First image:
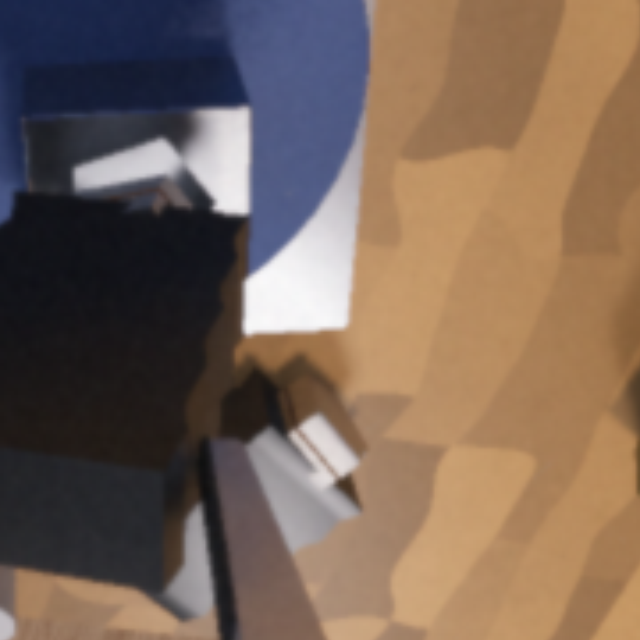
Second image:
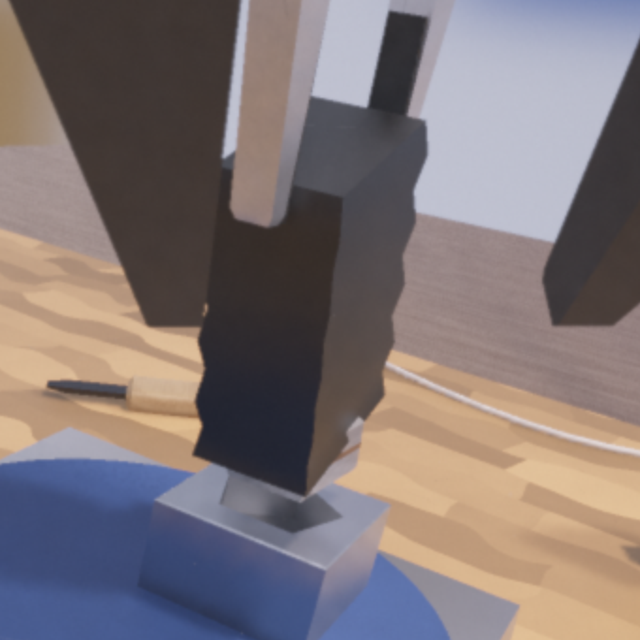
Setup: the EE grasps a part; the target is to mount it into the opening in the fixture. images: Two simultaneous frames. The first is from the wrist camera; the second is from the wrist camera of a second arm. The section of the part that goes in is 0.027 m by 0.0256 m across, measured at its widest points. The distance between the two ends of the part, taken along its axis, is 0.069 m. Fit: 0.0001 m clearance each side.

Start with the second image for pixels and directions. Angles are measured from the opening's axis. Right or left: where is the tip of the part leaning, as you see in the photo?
right
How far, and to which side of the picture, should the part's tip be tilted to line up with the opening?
6° to the left
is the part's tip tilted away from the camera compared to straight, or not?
yes
